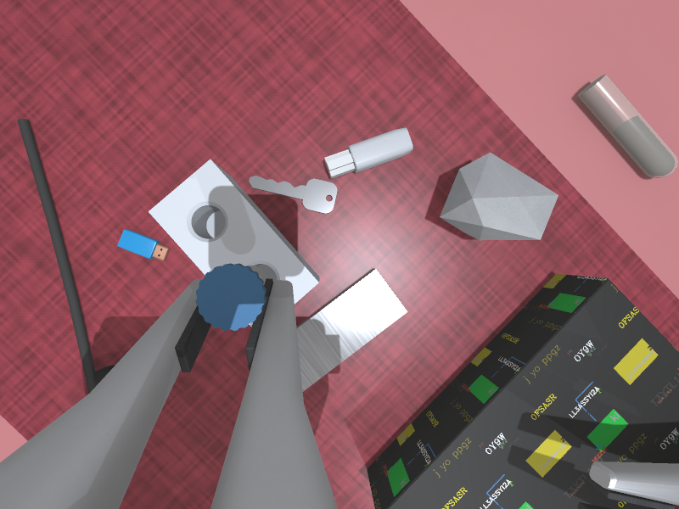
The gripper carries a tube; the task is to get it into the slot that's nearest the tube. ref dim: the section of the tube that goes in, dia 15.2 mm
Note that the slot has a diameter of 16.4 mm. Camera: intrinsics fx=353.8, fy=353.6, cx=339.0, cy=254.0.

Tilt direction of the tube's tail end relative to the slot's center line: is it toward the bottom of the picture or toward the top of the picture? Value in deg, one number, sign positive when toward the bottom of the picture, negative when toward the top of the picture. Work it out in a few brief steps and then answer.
Leading end at (250, 282)
50 mm back along its center line: (233, 295)
If it were straight, that would be at (216, 296)
The difference has a component of 1.1 px toward the top of the picture
At about 3.38 px/mm, that's 1.1 / 3.38 = 0.3 mm
Its tail end leans asin(0.3 / 50) = 0° that way
So: 0
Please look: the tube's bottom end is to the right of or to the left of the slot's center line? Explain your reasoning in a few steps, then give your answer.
Leading end at (250, 282), slot at (259, 280)
Gap along the axis ≈ 17.9 mm
Pushed straight in, it lands at (258, 279)
Its miss has a component of 1.7 px to the left
Scale that way ≈ 2.08 px/mm
Offset = 1.7 / 2.08 = 0.8 mm
So: Left
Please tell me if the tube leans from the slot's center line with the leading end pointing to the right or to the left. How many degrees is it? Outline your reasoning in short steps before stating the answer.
Leading end at (250, 282)
50 mm back along its center line: (233, 295)
If it were straight, that would be at (216, 296)
The difference has a component of 16.4 px to the right
At about 3.43 px/mm, that's 16.4 / 3.43 = 4.8 mm
Its tail end leans asin(4.8 / 50) = 6° that way, so its leading end points to the left
So: 6 degrees left
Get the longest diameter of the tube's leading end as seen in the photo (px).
32
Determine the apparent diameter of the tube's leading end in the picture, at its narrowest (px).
31
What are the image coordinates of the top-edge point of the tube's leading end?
(250, 267)
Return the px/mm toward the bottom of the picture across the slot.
2.1
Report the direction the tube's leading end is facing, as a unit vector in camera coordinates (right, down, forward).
[-0.15, 0.00, 0.99]
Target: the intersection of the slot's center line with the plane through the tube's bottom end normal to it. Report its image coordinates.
(252, 283)
